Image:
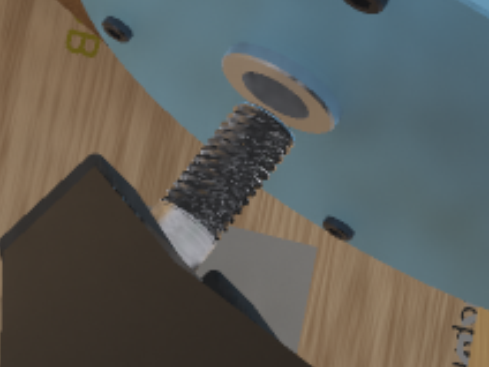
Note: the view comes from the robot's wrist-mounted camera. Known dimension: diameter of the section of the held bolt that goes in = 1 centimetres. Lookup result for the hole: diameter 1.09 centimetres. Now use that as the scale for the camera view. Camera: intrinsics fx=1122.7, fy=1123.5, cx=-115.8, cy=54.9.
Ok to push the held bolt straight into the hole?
No. Swing the held bolt's rear end 3° right, pivoting on its leading end. Move the held bolt 1 mm left and 3 mm to the far side. Then slide it straight in.
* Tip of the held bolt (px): [266, 123]
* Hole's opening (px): [275, 95]
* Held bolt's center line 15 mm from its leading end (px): [203, 202]
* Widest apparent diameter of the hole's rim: 77 px
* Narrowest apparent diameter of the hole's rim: 26 px
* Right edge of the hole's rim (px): [307, 116]
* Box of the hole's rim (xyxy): [242, 71, 308, 118]
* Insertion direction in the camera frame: [0.62, -0.77, 0.19]
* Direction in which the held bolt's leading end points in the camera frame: [0.66, -0.73, 0.20]
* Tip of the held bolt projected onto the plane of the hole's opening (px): [287, 94]
